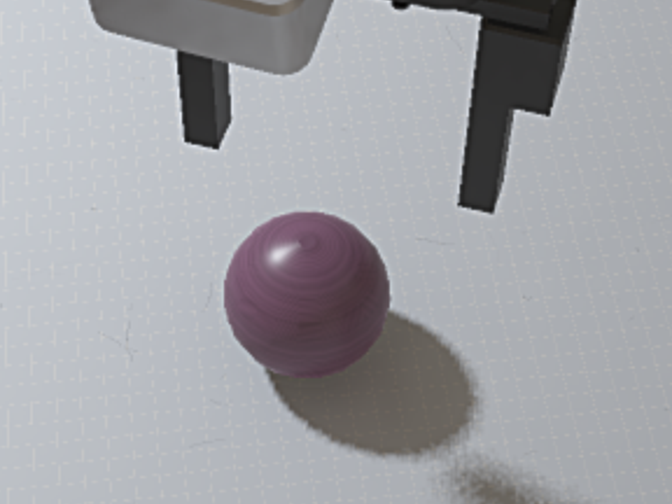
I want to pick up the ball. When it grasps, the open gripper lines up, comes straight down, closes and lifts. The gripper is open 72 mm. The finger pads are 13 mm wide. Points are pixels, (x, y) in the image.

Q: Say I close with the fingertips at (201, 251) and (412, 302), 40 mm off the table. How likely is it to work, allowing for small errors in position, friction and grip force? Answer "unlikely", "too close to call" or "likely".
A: too close to call
